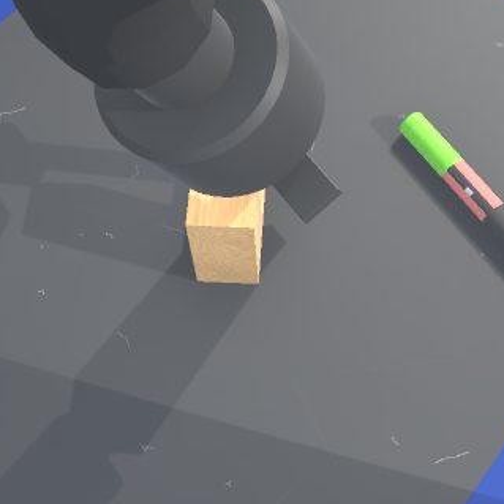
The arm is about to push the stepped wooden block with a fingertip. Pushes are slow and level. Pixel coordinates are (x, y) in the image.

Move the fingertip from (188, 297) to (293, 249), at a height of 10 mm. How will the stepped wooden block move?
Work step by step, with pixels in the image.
In the image, it goes mostly right.
The center of mass is at (228, 218). Projected to the push's height, it's at (230, 234).
The push's line passes below the center of mass.
Pushing right, below the center of mass, turns it counterclockwise.
Answer: It slides, and turns counterclockwise by about 25° (seen from above).
